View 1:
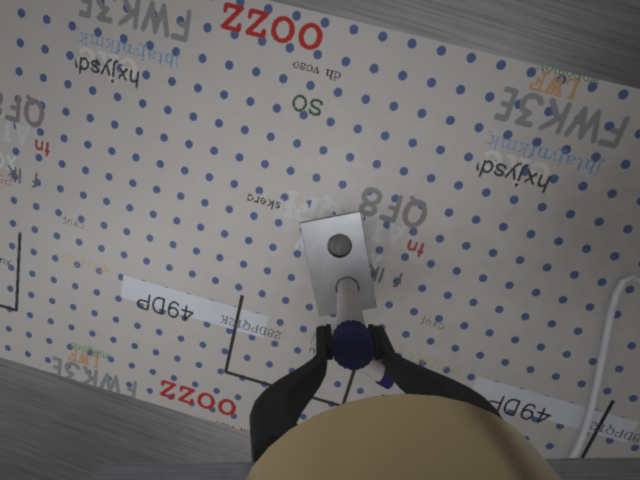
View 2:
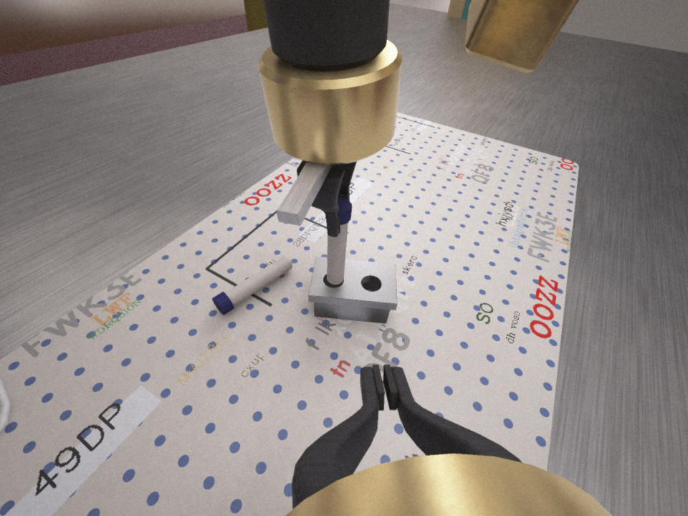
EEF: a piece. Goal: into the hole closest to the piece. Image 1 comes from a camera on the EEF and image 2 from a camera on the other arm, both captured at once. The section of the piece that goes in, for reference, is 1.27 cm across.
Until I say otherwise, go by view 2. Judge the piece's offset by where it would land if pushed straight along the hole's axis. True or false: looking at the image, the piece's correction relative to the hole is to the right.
False

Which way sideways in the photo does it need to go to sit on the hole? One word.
left

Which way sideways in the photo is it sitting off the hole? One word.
right
